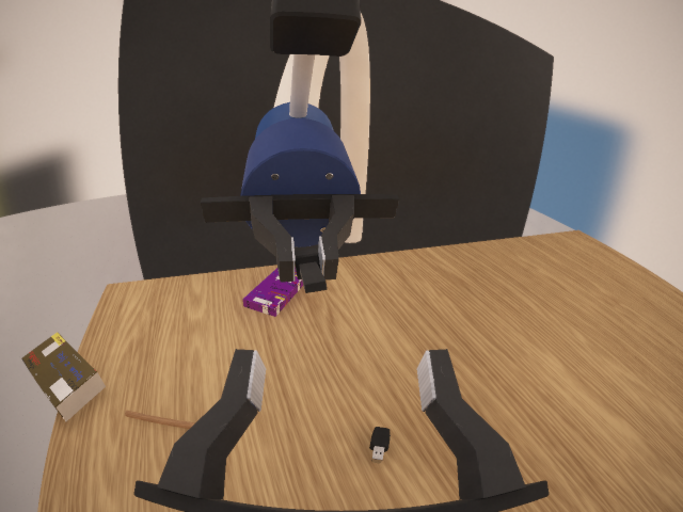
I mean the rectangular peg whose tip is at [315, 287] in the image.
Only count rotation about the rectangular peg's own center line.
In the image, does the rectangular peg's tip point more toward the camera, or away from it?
toward
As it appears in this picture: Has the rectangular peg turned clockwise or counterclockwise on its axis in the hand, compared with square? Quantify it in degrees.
7° counterclockwise
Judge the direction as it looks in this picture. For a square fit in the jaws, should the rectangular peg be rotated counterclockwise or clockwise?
clockwise
